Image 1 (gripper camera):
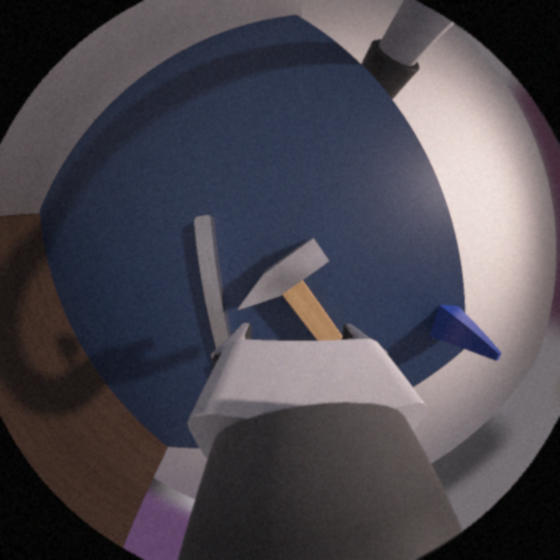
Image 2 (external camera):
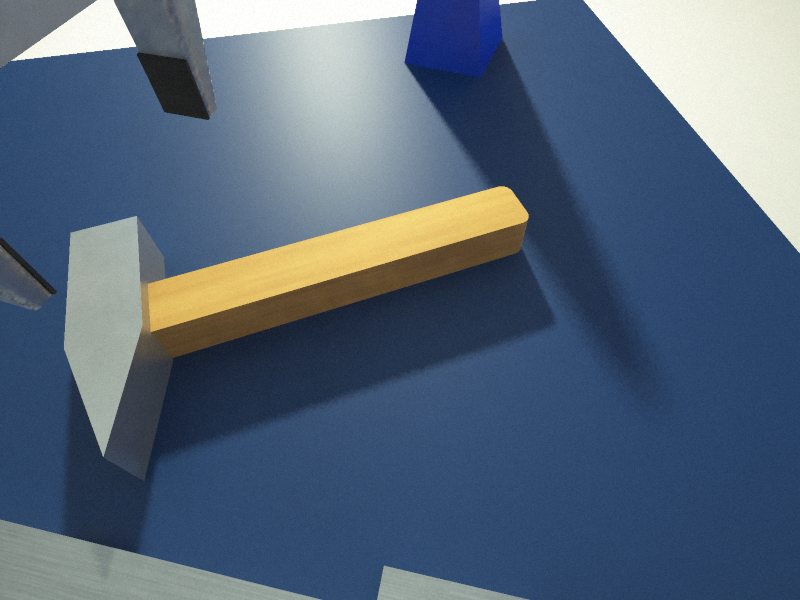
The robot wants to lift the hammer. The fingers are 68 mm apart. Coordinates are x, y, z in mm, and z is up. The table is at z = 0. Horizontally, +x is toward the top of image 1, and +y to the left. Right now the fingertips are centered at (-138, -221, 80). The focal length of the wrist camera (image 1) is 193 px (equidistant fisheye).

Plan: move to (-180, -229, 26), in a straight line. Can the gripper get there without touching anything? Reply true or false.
true

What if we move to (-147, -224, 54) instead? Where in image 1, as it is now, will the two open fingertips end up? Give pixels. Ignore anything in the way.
(260, 327) and (337, 328)

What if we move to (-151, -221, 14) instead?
(261, 314) and (324, 315)

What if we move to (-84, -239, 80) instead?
(275, 259) and (372, 262)

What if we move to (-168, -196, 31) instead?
(237, 335) and (303, 337)
